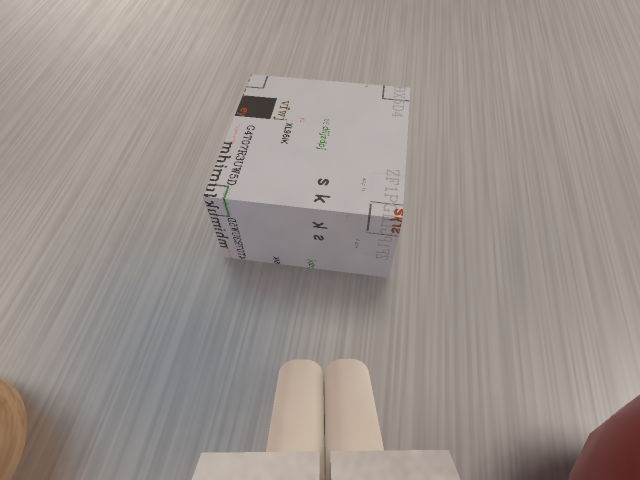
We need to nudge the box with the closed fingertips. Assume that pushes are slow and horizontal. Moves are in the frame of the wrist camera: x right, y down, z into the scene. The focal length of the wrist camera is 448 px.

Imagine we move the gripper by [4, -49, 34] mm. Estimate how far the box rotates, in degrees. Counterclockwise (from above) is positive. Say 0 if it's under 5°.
11
